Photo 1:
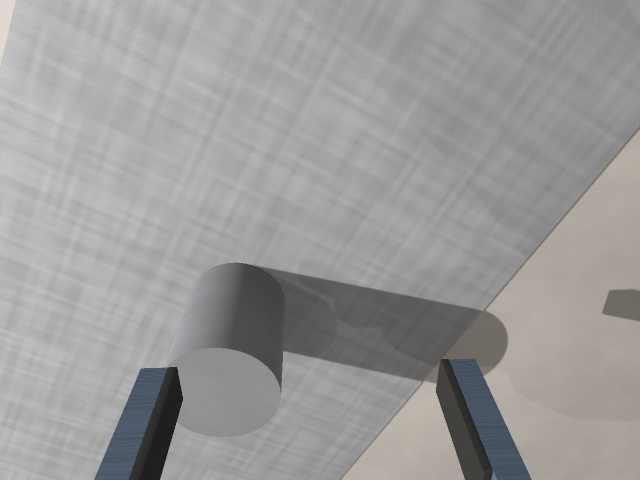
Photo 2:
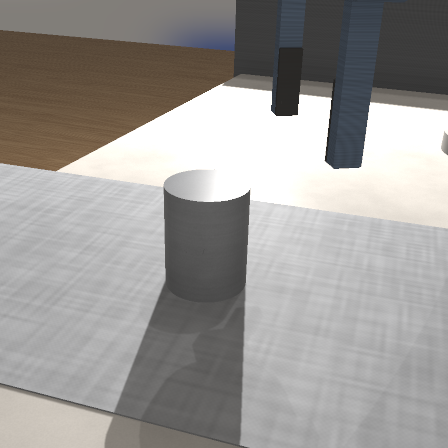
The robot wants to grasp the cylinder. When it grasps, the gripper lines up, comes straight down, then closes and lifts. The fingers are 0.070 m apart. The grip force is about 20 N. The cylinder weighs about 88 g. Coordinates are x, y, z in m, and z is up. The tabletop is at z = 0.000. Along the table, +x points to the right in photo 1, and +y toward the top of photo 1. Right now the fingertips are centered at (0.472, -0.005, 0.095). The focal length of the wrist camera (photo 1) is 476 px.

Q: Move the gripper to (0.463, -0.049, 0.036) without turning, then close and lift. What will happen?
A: A finger hits the cylinder on the way in.

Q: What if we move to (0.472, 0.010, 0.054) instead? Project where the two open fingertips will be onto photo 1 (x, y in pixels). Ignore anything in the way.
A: (201, 259) and (412, 254)

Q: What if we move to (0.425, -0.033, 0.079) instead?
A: (57, 414) and (273, 407)

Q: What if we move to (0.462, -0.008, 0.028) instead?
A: (195, 263) and (370, 259)

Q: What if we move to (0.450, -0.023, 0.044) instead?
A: (158, 321) and (341, 316)
